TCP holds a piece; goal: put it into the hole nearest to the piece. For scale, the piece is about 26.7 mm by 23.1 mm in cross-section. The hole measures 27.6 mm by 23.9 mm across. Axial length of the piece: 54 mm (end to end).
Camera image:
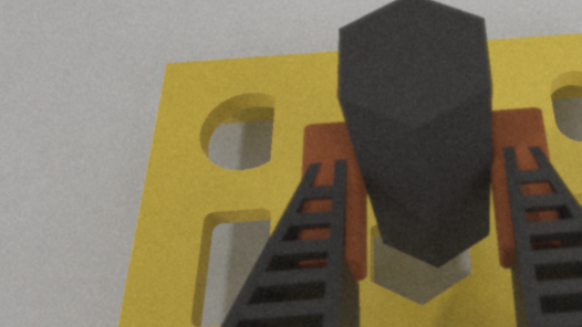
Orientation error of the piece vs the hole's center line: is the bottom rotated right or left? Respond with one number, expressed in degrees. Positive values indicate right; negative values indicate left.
0

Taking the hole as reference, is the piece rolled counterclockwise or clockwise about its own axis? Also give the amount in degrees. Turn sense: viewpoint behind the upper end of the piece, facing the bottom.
0 degrees

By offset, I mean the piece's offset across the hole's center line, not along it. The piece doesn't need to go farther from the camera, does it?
No, it doesn't.

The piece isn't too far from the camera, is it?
Yes, it is.

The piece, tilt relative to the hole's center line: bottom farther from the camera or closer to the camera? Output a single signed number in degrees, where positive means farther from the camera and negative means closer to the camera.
0

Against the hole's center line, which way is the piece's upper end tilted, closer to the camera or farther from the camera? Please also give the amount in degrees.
0 degrees
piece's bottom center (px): [434, 211]
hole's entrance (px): [419, 250]
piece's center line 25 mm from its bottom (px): [426, 153]
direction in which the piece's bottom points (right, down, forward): [0.02, 0.51, 0.86]
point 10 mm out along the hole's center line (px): [416, 232]
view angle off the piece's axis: 27 degrees
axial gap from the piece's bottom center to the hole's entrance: 16 mm
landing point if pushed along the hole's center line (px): [438, 241]
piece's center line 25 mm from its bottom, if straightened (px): [426, 153]
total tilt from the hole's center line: 0 degrees
